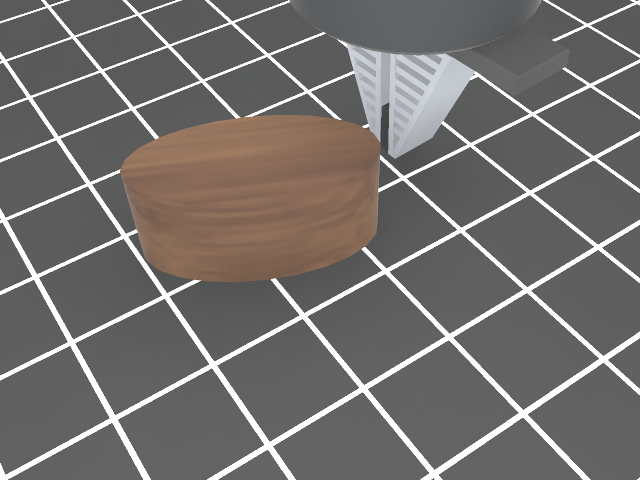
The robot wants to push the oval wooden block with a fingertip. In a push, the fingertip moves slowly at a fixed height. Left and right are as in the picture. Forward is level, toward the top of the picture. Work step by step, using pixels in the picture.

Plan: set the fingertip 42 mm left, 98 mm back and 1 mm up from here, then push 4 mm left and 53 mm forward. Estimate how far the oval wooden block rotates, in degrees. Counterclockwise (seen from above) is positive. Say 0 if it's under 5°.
Center of mass: (256, 198)
Path: (267, 385) to (263, 236)
Looking along the push, its line passes 1 mm right of the center of mass.
That leaves almost no lever to turn it.
Answer: 0
